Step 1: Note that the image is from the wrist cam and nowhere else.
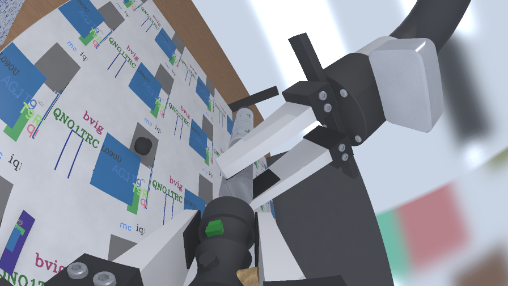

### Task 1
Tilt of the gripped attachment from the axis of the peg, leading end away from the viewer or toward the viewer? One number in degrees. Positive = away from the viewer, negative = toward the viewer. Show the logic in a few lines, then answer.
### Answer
If it were straight, the gripped attachment would be seen about 43° from end-on
It's seen about 37° from end-on
Its tail end leans 43 - 37 = 6° toward the viewer, so its leading end points away from the viewer
Answer: 6
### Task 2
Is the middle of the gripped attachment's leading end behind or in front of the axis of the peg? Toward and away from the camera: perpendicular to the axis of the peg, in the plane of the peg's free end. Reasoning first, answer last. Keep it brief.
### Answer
Leading end at (229, 217), peg at (235, 196)
Gap along the axis ≈ 12.8 mm
Pushed straight on, it lands at (231, 202)
Its miss has a component of 6.9 px away from the viewer
Scale that way ≈ 1.39 px/mm
Offset = 6.9 / 1.39 = 5.0 mm
Answer: Behind
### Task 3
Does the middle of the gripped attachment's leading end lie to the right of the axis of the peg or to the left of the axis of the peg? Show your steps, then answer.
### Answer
Leading end at (229, 217), peg at (235, 196)
Gap along the axis ≈ 12.8 mm
Pushed straight on, it lands at (231, 202)
Its miss has a component of 3.9 px to the left
Scale that way ≈ 1.78 px/mm
Offset = 3.9 / 1.78 = 2.2 mm
Answer: Left
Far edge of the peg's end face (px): (234, 209)
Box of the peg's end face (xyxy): [218, 182, 252, 209]
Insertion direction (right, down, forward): [0.01, -0.39, 0.92]
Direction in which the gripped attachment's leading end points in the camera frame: [0.01, -0.29, 0.96]
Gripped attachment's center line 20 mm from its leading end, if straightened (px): (225, 246)
